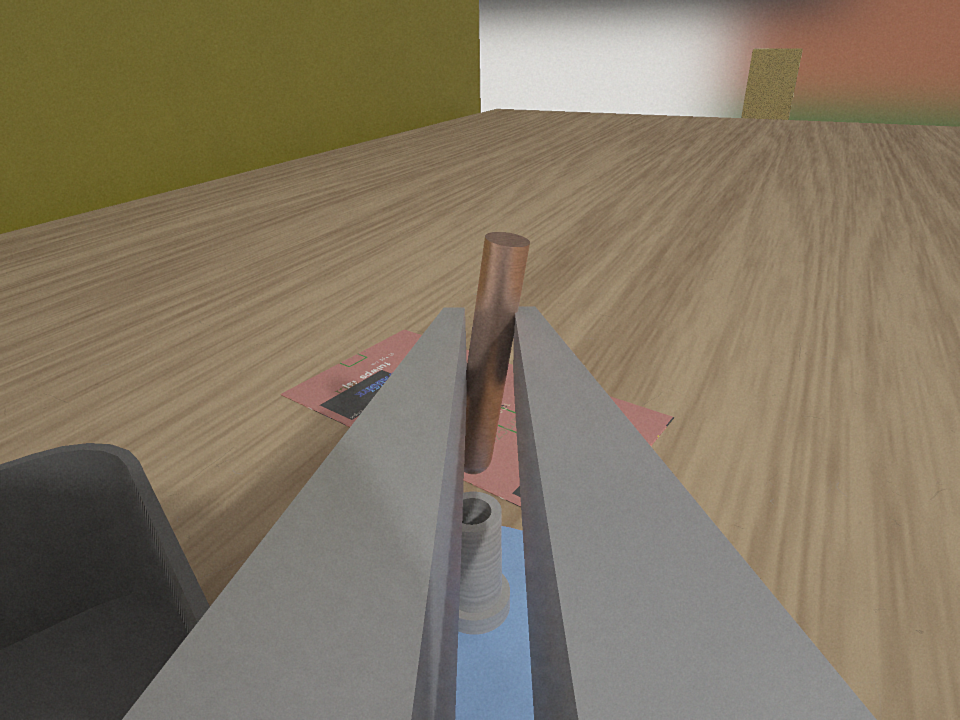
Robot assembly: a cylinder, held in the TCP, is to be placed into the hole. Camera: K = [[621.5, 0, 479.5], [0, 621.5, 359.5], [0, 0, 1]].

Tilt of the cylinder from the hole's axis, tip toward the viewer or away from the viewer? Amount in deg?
1° away
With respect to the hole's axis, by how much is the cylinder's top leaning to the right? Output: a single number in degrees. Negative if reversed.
+9
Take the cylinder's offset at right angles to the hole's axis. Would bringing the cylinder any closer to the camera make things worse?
No
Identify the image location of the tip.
[471, 469]
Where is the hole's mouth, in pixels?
[472, 511]
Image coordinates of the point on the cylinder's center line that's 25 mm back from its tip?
[486, 372]
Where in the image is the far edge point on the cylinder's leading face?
[471, 464]
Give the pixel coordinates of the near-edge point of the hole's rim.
[472, 524]
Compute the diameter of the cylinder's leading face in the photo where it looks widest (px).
17
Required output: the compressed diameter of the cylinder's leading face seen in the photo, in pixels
11
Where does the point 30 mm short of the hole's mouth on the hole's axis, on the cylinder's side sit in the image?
[468, 395]
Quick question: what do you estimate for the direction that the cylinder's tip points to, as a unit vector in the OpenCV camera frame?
[-0.13, 0.87, 0.48]
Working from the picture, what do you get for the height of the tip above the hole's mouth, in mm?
9
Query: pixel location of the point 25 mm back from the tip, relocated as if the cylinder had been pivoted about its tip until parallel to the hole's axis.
[467, 371]
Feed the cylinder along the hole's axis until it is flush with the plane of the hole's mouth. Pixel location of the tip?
[472, 500]
